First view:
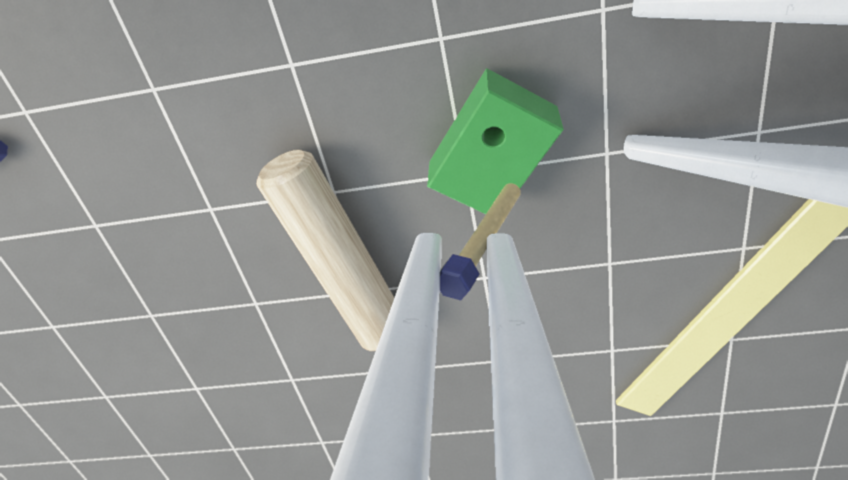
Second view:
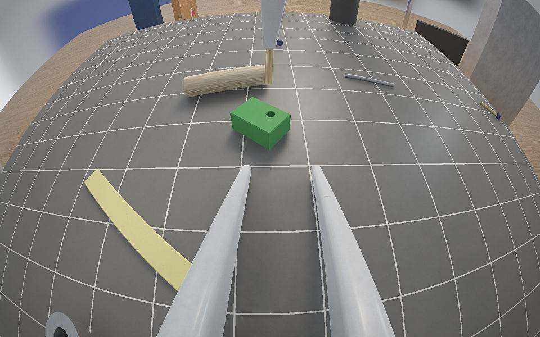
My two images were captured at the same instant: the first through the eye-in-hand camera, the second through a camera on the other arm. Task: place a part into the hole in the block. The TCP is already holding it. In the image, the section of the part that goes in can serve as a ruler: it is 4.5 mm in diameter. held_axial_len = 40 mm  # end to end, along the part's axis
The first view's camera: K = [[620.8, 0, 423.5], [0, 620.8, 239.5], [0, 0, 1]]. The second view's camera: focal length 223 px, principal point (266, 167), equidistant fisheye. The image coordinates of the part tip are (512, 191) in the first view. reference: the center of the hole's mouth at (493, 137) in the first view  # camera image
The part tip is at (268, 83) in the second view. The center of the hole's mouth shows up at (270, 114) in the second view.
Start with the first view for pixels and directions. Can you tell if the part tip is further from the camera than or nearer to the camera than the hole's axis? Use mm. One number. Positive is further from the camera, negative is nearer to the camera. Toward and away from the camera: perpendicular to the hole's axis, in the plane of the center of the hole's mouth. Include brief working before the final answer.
The first view: tip at (512, 191), hole at (493, 137)
The second view: tip at (268, 83), hole at (270, 114)
Let g be the gap along the axis, d the offset away from the first view's camera, and s the offset to the right in the first view
s ≈ 3.6 mm
In the first view it looks 13.9 mm out along the axis: 0.46 g + 0.89 d - 0.02 s = 13.9
In the second view it looks 19.2 mm out along the axis: 0.76 g + 0.01 d - 0.65 s = 19.2
Solving: g = 28.3 mm, d = 1.1 mm
So: 1.1
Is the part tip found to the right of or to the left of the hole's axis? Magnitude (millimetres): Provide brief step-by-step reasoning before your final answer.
Tip at (512, 191), hole at (493, 137)
Gap along the axis ≈ 28.3 mm
Pushed straight in, it lands at (506, 139)
Its miss has a component of 12.4 px to the right
Scale that way ≈ 3.48 px/mm
Offset = 12.4 / 3.48 = 3.6 mm
So: right, 3.6 mm
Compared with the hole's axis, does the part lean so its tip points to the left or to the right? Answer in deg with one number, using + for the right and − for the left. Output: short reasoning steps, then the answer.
Tip at (512, 191)
30 mm back along its center line: (467, 260)
If it were straight, that would be at (520, 265)
The difference has a component of 51.8 px to the left
At about 4.64 px/mm, that's 51.8 / 4.64 = 11.2 mm
Its back end leans asin(11.2 / 30) = 22° that way, so its tip points to the right
So: 22
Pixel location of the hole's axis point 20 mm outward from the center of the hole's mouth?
(496, 172)
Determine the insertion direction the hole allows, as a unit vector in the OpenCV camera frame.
[0.06, -0.60, 0.80]
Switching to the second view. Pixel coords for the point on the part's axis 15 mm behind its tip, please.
(269, 59)
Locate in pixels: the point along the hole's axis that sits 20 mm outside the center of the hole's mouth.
(270, 91)
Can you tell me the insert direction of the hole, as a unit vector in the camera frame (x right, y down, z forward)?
[0.01, 0.58, 0.81]
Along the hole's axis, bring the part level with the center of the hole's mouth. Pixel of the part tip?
(268, 117)
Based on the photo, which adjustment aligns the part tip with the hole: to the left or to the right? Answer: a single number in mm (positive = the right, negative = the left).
1.2
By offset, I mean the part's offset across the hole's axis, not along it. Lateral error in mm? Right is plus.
-1.2 mm
